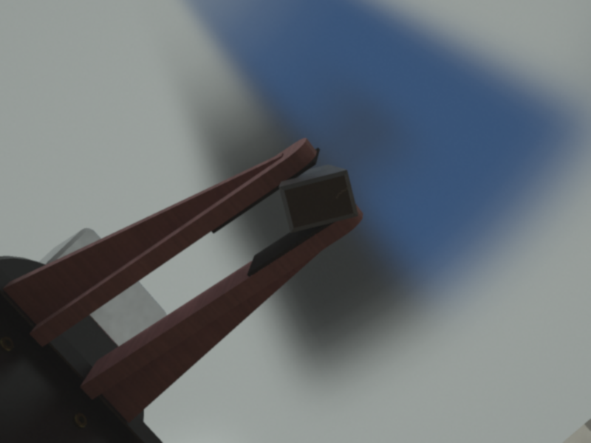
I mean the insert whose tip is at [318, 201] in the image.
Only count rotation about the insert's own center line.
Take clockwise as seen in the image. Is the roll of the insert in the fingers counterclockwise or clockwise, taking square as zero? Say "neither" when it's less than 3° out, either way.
clockwise
